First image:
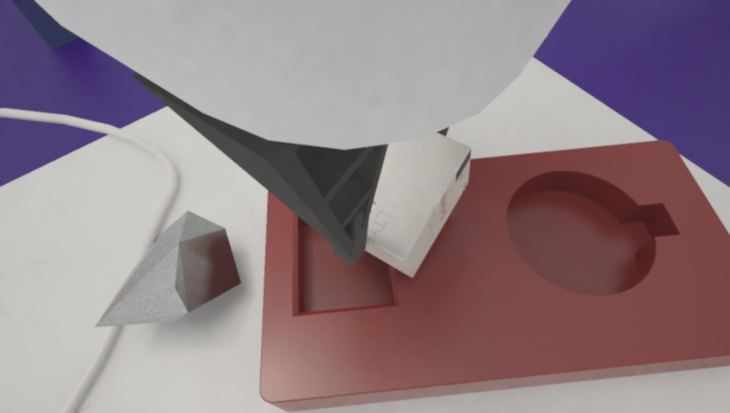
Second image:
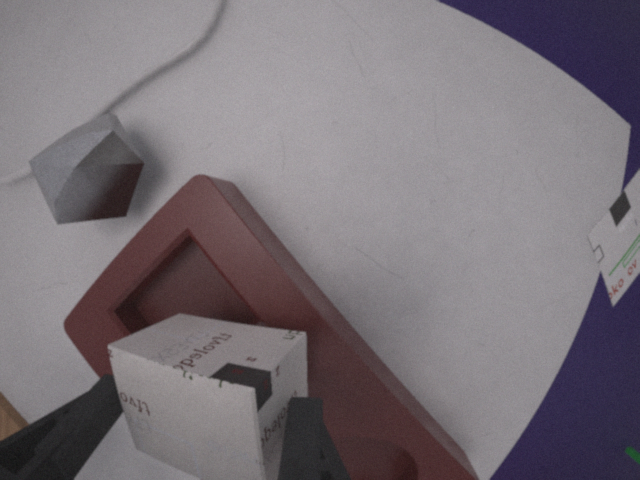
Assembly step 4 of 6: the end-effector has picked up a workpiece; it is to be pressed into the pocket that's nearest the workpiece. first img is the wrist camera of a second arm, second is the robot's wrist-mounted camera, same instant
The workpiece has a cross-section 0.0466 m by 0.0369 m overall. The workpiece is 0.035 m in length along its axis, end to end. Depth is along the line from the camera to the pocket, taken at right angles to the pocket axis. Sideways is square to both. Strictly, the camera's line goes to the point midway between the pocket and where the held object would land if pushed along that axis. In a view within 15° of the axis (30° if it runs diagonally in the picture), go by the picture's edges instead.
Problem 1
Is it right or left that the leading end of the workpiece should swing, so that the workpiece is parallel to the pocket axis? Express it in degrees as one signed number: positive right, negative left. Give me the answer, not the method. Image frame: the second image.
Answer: -12
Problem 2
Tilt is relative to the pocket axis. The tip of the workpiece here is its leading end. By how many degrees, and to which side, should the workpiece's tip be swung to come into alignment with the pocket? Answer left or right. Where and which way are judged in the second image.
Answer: 12 degrees, left
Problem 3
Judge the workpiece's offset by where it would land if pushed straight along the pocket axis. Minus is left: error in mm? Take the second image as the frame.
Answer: 29.6 mm
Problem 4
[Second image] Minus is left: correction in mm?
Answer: -29.6 mm
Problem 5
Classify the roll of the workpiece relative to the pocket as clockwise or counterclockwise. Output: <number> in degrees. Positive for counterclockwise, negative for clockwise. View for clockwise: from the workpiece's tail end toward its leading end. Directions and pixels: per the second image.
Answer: -39
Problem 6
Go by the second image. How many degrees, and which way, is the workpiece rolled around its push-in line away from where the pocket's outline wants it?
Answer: 39° clockwise.
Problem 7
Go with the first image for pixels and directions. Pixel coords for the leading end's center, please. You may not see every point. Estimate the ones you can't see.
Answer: (402, 209)
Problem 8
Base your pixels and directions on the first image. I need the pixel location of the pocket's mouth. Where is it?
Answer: (342, 251)
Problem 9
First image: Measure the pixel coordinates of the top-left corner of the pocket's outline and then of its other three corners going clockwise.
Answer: (296, 208), (380, 200), (394, 301), (297, 311)
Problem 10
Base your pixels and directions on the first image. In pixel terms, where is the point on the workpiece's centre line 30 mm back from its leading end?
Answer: (393, 183)
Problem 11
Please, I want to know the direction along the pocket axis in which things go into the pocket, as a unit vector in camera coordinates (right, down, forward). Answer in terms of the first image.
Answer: [0.05, 0.52, 0.85]
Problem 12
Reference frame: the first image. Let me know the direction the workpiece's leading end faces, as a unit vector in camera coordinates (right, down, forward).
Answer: [0.19, 0.32, 0.93]
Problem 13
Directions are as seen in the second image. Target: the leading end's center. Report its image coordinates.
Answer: (241, 373)
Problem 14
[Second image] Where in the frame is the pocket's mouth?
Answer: (177, 318)
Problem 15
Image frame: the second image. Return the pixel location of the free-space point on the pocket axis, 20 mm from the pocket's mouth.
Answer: (151, 338)
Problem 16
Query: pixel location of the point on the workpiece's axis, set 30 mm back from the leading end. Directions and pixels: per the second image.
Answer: (189, 420)
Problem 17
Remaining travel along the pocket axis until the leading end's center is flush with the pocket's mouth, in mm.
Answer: 10.7 mm
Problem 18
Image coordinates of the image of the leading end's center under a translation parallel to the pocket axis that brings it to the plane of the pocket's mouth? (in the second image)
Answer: (248, 359)
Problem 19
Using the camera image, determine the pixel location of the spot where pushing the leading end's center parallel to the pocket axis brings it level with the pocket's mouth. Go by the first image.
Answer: (402, 221)
